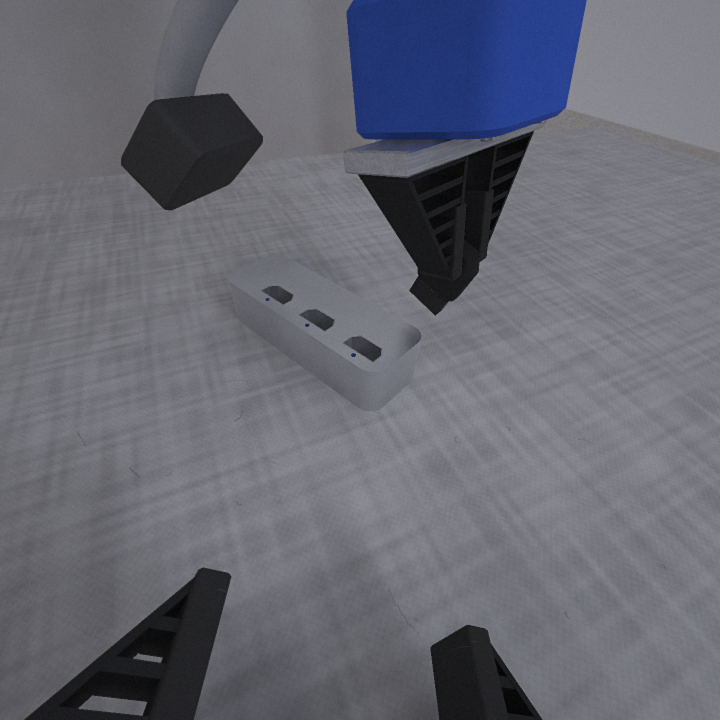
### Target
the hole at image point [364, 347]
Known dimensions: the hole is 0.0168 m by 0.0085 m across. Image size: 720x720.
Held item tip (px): [427, 299]
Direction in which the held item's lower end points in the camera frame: [-0.28, 0.47, 0.83]
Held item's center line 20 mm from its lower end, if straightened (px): [434, 260]
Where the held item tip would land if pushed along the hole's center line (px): [423, 316]
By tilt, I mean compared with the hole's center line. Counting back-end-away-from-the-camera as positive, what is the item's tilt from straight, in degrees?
-13 degrees
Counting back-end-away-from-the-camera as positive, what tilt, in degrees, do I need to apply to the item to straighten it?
13 degrees
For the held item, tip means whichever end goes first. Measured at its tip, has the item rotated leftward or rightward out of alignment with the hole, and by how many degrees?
Leftward, 17°
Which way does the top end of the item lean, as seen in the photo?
Right
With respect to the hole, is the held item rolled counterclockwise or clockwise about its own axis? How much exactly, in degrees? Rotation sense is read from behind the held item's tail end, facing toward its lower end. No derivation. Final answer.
0 deg
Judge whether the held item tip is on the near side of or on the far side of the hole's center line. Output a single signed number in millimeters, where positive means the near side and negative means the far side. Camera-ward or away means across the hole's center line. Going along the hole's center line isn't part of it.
-26.7
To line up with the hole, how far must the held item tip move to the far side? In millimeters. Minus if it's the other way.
-26.7
